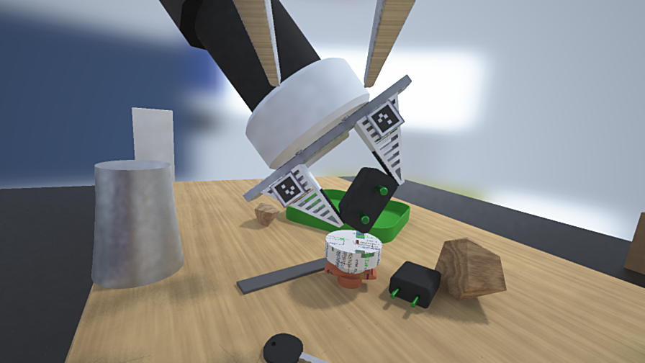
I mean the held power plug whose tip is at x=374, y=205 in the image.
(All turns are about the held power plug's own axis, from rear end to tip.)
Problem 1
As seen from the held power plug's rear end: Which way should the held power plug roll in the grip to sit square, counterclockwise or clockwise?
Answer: counterclockwise
